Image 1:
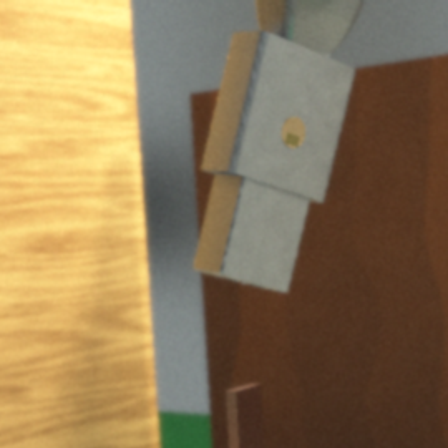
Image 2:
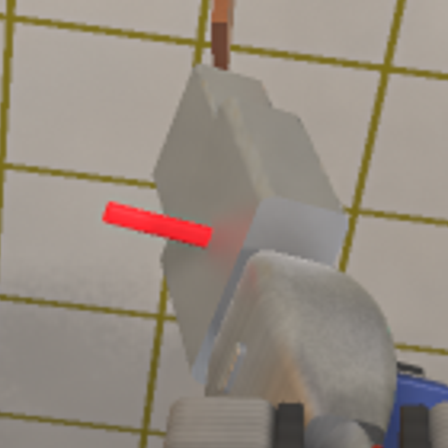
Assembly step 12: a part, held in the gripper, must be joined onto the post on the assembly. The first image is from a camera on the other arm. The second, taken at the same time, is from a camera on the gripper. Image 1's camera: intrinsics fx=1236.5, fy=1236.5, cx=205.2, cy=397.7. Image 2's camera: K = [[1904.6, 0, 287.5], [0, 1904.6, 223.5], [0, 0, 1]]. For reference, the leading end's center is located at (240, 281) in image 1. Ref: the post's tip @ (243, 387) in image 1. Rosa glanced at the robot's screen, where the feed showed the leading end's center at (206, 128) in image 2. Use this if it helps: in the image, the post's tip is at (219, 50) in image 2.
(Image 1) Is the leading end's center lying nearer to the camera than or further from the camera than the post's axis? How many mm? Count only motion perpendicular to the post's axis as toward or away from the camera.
1 mm further
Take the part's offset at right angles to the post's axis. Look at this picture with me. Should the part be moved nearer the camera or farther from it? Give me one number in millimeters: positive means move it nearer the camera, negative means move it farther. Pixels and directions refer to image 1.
+1 mm
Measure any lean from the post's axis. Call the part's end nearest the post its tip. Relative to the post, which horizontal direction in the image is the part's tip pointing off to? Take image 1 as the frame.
Left
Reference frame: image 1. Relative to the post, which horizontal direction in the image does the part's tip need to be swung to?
Right
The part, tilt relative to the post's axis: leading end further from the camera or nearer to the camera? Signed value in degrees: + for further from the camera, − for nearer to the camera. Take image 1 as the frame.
-4
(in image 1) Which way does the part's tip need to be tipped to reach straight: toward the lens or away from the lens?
Away from the lens, by 4°.
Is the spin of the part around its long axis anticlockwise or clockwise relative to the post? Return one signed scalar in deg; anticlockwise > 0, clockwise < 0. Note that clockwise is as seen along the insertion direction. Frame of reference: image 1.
-22
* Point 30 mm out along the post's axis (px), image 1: (231, 173)
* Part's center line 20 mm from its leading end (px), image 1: (273, 142)
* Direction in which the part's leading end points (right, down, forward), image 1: [-0.23, 0.97, 0.07]
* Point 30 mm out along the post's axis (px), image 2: (201, 244)
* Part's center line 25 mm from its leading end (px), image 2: (252, 253)
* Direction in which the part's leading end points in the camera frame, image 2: [-0.19, -0.46, 0.87]
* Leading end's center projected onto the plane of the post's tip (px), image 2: (215, 38)
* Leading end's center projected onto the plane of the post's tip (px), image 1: (246, 386)
